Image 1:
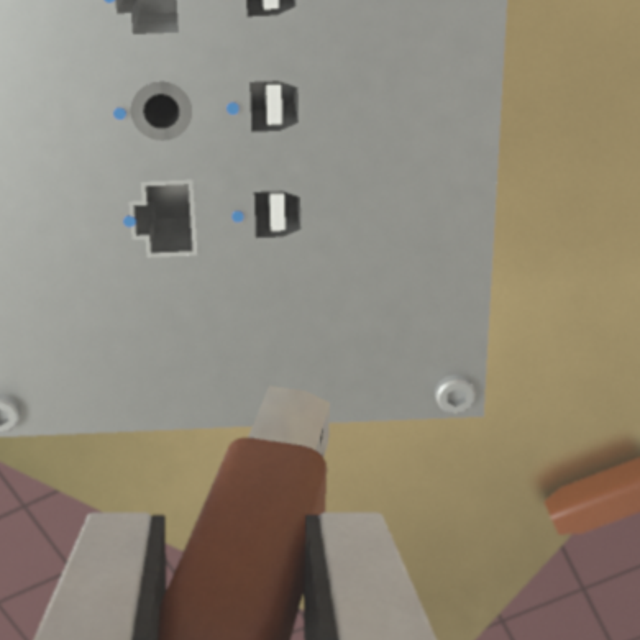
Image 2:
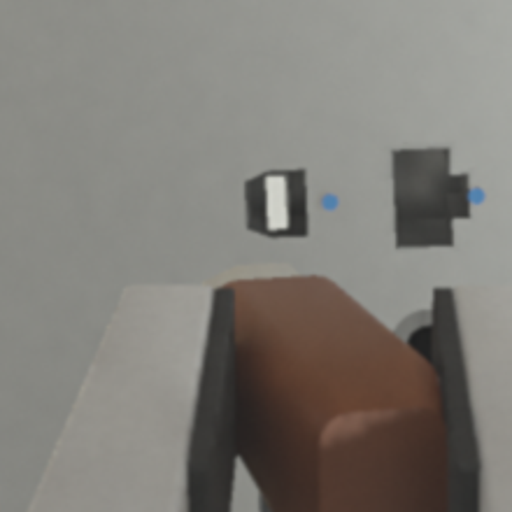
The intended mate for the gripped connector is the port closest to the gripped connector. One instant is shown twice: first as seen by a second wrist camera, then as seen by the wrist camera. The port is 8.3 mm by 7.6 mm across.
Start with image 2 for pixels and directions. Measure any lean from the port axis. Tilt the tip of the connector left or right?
Right

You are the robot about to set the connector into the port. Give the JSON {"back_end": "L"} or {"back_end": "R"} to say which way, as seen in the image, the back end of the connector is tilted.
{"back_end": "R"}

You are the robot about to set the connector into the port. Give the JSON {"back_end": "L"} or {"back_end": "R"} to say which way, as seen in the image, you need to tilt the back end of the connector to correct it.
{"back_end": "L"}

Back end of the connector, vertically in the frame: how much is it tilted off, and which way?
3°, up

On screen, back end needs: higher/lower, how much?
Lower, 3°

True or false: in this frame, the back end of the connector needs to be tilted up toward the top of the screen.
False

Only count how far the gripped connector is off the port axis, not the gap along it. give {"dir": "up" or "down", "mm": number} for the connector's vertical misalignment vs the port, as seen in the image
{"dir": "up", "mm": 3.1}
